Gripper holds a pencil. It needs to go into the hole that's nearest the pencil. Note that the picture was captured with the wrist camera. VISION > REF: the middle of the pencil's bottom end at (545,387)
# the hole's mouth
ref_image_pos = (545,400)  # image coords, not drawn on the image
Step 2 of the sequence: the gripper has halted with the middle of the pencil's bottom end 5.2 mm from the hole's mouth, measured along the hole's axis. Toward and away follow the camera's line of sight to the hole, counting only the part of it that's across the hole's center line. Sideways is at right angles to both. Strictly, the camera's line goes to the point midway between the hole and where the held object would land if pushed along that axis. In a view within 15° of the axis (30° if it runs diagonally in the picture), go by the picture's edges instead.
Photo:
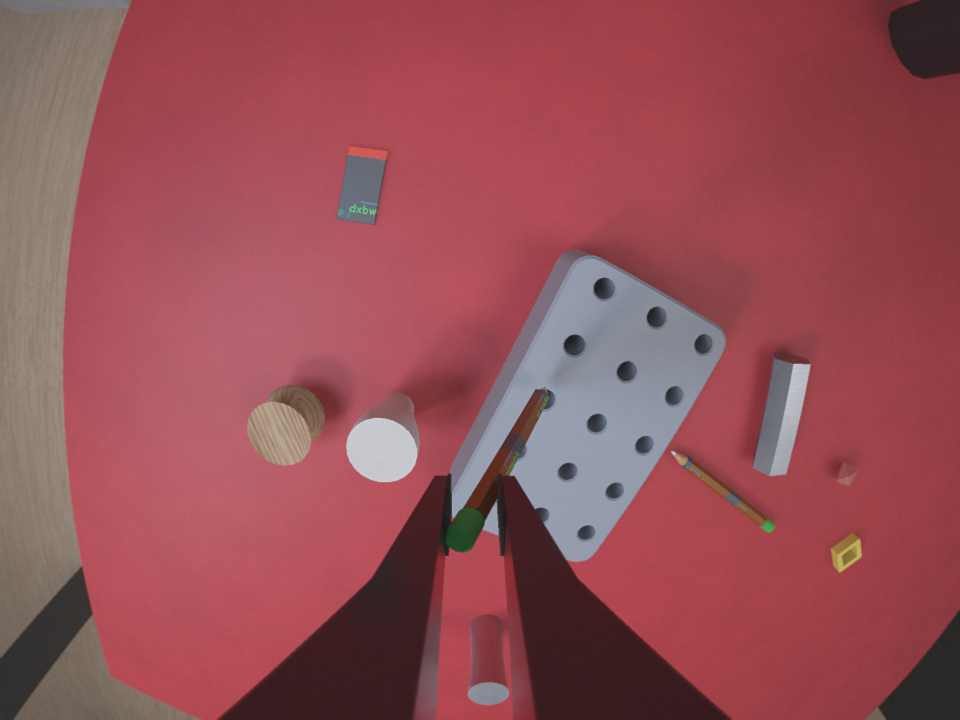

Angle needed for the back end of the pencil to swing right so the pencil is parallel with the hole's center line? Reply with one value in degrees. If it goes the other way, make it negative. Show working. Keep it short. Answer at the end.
Leading end at (545,387)
50 mm back along its center line: (519,433)
If it were straight, that would be at (563,432)
The difference has a component of 41.0 px left
At about 2.69 px/mm, that's 41.0 / 2.69 = 15.2 mm
Its back end leans asin(15.2 / 50) = 18° that way, so its leading end points right
So: 18

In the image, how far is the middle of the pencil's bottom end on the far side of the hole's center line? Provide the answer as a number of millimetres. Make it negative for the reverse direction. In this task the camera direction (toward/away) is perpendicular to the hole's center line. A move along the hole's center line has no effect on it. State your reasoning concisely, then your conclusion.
Leading end at (545,387), hole at (545,400)
Gap along the axis ≈ 5.2 mm
Pushed straight in, it lands at (543,383)
Its miss has a component of 15.5 px closer to the camera
Scale that way ≈ 1.95 px/mm
Offset = 15.5 / 1.95 = 7.9 mm
So: -7.9
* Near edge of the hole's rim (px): (541,390)
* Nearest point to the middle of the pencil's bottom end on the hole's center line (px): (546,403)
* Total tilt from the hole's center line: 19 degrees
